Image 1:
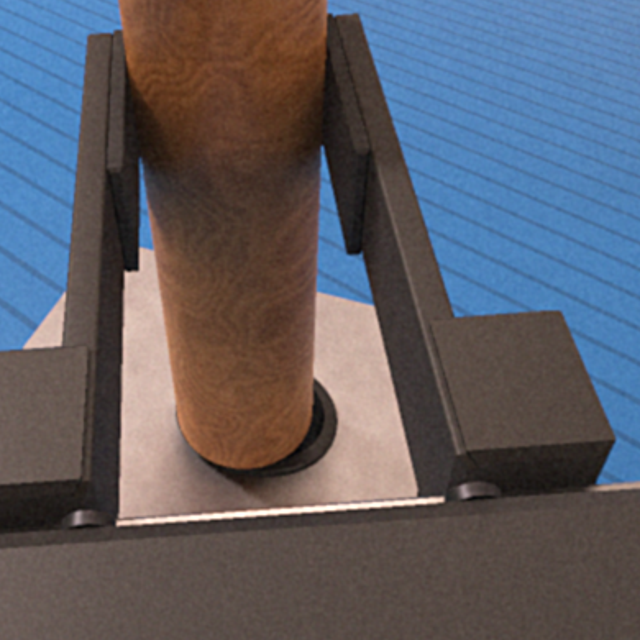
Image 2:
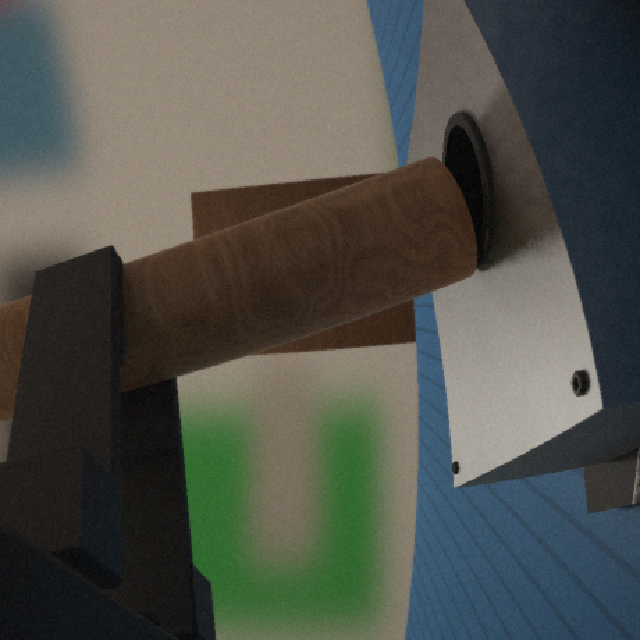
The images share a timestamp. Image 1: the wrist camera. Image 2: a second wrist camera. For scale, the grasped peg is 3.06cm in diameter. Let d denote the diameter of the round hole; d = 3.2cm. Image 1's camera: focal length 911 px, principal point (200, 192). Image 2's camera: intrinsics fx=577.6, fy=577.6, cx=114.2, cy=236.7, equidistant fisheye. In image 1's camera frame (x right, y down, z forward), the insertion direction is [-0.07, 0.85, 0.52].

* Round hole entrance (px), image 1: (257, 407)
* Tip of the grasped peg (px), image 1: (244, 407)
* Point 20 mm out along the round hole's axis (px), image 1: (266, 342)
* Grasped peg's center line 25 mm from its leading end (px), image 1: (240, 340)
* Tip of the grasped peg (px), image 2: (448, 217)
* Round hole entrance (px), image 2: (462, 190)
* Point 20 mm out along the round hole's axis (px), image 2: (386, 198)
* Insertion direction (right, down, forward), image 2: [0.95, -0.09, -0.31]
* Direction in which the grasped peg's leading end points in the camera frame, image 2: [0.92, -0.32, -0.24]
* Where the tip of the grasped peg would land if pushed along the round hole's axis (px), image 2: (466, 215)
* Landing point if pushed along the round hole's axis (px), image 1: (242, 422)
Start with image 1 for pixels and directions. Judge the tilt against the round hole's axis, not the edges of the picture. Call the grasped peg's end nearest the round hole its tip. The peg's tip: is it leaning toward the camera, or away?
away
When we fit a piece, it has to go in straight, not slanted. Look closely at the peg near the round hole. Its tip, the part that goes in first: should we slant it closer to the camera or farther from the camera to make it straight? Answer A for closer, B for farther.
A
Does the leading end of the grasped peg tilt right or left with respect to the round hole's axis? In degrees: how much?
6° right
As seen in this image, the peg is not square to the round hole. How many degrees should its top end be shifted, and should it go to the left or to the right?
6 degrees, to the right
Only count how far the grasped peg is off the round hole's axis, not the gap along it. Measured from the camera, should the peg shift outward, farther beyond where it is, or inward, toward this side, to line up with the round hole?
Outward
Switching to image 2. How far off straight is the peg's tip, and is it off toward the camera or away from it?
4°, away from the camera
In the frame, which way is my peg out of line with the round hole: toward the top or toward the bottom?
bottom
